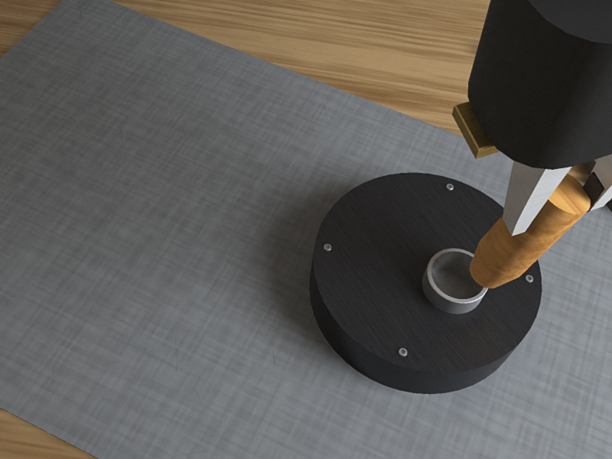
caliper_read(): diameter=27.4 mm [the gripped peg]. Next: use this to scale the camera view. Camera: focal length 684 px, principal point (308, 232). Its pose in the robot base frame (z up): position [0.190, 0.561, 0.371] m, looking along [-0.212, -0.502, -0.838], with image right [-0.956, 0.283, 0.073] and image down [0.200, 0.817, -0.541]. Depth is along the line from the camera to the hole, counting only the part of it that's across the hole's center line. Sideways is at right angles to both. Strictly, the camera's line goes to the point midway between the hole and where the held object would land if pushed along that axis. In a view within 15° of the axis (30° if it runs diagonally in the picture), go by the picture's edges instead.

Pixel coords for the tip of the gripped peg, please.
(484, 273)

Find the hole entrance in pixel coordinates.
(458, 274)

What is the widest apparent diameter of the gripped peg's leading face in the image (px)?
35 px

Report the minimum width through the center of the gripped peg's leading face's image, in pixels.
23 px

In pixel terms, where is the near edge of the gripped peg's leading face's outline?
(479, 284)

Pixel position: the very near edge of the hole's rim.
(446, 295)

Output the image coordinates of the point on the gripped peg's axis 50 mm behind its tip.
(537, 218)

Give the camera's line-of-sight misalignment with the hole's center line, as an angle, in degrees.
33°

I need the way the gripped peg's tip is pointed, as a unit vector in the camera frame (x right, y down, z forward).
[-0.33, 0.58, 0.74]

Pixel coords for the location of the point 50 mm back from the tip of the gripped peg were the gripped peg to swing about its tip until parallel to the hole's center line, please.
(514, 223)

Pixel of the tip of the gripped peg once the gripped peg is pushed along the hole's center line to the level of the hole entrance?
(480, 282)

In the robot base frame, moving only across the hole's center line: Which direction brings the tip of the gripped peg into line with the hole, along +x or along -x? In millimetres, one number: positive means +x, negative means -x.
10

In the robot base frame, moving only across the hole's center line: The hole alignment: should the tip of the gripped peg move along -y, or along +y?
-y

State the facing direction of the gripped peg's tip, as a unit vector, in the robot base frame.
[0.27, 0.01, -0.96]

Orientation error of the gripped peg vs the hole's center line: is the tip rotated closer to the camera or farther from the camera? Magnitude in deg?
closer, 12°

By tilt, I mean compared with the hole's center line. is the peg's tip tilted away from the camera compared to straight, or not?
no

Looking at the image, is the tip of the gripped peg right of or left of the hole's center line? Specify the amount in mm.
right, 12 mm

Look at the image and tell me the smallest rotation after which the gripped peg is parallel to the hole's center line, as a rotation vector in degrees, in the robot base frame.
[-1, 16, 0]

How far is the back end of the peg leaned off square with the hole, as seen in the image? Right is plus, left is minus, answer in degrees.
10°

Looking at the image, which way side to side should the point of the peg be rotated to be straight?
Right
